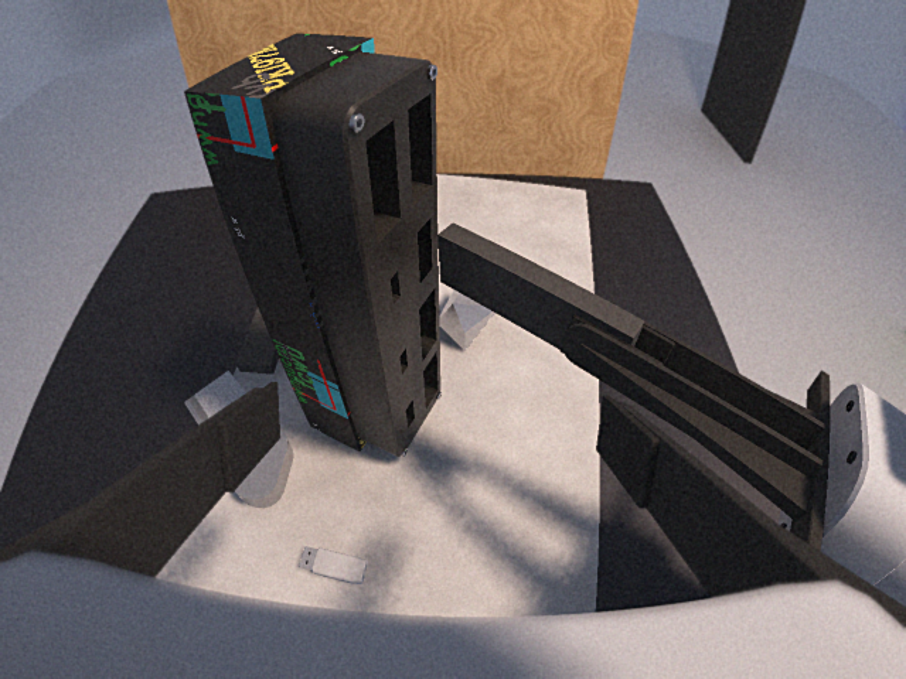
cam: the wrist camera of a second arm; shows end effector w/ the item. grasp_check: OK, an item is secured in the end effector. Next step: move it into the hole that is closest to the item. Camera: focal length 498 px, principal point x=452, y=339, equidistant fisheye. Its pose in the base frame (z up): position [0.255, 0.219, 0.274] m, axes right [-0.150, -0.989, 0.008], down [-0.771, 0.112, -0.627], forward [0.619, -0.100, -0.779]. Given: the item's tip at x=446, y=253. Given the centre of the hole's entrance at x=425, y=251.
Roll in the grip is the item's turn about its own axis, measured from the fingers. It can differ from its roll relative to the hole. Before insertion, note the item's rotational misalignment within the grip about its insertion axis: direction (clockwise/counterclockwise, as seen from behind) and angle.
Counterclockwise, 17°
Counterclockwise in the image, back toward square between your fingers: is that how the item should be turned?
No
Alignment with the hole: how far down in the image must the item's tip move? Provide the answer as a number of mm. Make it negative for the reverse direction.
+2.4
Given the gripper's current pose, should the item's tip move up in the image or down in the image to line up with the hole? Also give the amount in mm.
down, 2.4 mm
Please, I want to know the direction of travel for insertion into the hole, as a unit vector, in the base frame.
[0.57, 0.82, 0.00]
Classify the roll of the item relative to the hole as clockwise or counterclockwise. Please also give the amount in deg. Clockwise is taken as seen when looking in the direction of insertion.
counterclockwise, 2°
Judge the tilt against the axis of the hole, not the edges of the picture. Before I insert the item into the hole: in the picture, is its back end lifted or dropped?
Dropped
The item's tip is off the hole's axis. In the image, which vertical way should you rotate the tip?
Down
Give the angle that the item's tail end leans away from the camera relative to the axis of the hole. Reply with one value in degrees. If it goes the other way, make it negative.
-9
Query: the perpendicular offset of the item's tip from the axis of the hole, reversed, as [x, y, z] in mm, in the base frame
[-2.9, 2.0, 0.1]
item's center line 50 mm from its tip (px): x=537, y=301
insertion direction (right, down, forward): [-0.90, -0.35, 0.27]
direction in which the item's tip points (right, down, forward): [-0.78, -0.48, 0.40]
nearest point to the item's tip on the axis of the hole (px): x=442, y=257
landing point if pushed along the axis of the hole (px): x=428, y=247
